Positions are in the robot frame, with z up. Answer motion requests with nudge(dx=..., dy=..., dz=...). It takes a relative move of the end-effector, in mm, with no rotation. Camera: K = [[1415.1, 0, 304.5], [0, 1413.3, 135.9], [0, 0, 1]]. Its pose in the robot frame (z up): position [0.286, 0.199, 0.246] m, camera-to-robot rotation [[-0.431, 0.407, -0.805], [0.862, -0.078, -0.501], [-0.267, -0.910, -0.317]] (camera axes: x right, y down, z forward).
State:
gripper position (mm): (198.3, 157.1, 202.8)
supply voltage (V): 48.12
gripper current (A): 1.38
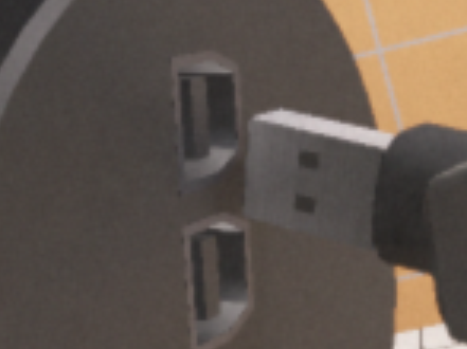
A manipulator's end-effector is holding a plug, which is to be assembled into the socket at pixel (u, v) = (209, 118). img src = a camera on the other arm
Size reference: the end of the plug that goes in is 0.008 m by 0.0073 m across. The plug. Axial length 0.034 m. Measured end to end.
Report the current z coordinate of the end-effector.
202.8 mm
